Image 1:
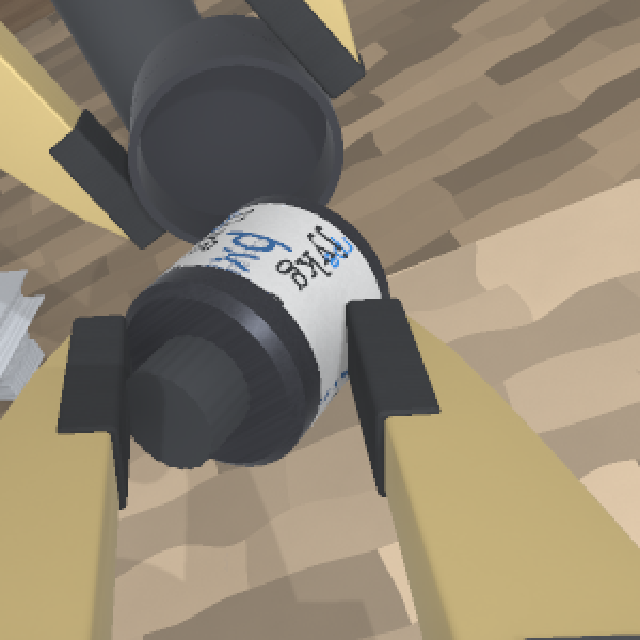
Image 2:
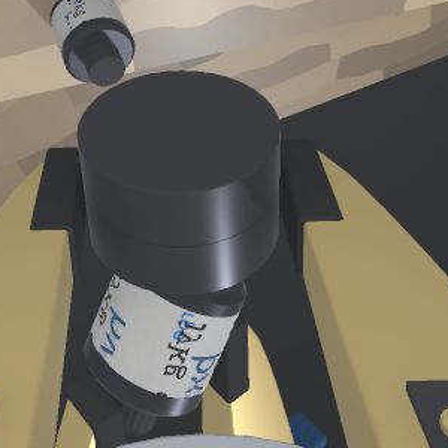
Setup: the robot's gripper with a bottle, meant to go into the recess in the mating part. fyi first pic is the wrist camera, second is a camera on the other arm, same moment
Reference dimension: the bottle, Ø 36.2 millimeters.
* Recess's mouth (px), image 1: (235, 157)
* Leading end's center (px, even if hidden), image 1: (305, 275)
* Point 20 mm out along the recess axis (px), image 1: (240, 199)
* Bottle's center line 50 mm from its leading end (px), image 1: (165, 420)
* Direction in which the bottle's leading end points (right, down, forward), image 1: [0.58, -0.38, 0.72]
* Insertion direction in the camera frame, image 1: [0.05, -0.41, 0.91]
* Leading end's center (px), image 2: (189, 259)
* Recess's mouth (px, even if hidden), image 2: (182, 220)
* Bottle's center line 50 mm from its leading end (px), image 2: (125, 410)
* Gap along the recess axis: 30.2 mm
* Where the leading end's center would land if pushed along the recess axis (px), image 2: (185, 176)
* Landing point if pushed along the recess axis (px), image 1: (290, 204)
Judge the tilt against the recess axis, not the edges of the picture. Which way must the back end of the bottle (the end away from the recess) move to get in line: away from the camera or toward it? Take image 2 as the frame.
Away from the camera
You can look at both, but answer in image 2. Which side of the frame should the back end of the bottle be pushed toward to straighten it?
Right
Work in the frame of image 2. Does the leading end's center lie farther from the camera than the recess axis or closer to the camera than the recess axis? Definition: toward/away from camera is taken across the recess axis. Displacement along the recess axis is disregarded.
Farther
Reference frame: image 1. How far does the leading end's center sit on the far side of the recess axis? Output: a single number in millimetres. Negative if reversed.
13.4
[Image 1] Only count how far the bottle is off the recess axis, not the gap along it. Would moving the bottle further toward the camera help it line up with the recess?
Yes
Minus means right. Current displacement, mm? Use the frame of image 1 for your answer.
-9.9 mm
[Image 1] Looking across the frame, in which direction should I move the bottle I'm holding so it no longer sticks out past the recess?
To the left.
